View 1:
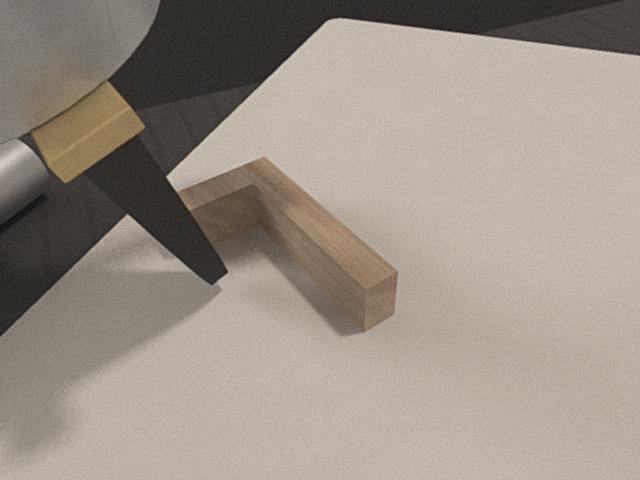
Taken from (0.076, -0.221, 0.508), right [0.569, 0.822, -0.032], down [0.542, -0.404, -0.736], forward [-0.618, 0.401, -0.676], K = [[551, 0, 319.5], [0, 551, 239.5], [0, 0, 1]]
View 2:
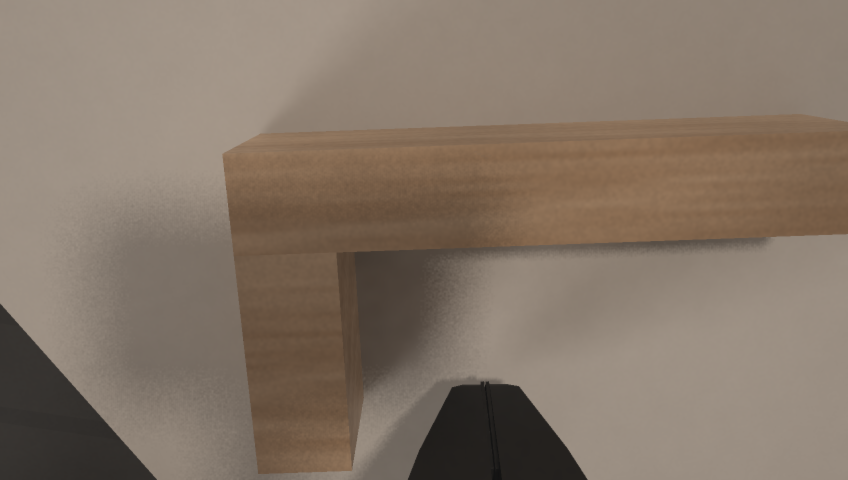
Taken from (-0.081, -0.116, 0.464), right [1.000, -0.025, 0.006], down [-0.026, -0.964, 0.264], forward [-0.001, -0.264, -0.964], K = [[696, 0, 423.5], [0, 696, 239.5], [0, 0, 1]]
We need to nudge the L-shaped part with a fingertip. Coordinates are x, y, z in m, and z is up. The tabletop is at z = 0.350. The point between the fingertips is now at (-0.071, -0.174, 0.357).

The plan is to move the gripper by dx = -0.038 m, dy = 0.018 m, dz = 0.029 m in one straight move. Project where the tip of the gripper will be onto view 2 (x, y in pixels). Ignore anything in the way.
(198, 389)

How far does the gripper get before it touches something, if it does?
About 0.018 m

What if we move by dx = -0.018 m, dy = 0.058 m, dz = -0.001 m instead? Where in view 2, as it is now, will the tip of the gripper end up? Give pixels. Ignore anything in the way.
(361, 50)

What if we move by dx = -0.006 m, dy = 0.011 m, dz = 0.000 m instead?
(449, 341)

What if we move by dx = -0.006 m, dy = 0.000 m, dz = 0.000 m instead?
(449, 398)
